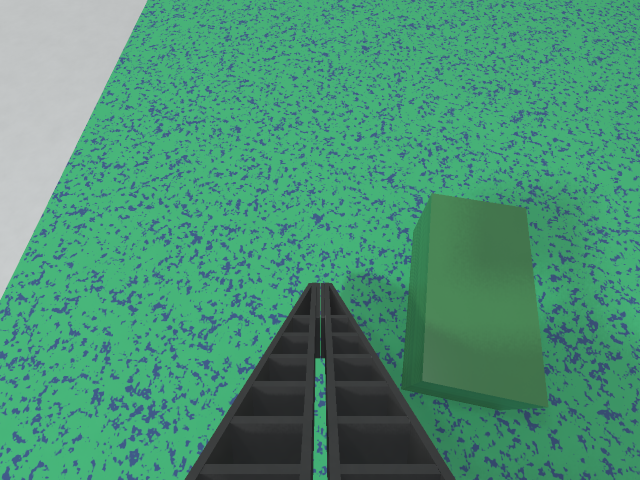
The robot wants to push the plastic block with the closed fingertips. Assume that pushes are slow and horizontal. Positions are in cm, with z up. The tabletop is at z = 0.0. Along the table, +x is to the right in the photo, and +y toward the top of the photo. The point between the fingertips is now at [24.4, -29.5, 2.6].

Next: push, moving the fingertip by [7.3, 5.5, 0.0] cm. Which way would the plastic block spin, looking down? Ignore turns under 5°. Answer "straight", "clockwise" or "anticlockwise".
clockwise

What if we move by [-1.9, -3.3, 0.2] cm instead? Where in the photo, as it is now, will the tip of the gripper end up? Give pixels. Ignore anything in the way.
[269, 384]

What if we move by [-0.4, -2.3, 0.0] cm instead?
[309, 357]

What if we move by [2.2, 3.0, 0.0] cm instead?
[367, 238]
